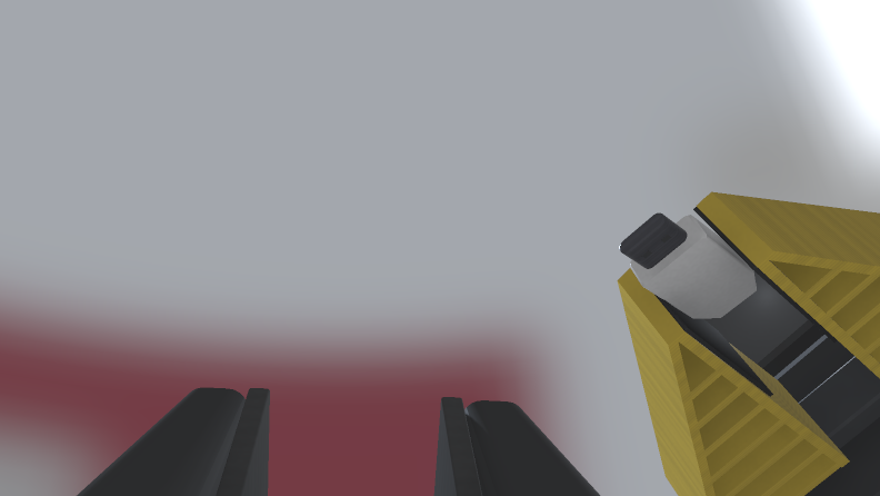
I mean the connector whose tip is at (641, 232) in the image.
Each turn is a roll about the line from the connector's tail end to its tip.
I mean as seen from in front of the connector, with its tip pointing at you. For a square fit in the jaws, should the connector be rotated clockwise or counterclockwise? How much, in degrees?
6 deg counterclockwise

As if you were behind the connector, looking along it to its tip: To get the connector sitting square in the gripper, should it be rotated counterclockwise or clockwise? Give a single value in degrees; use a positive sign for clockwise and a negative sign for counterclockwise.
6

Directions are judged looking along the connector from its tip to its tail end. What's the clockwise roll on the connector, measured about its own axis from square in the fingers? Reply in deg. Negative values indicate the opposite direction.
6
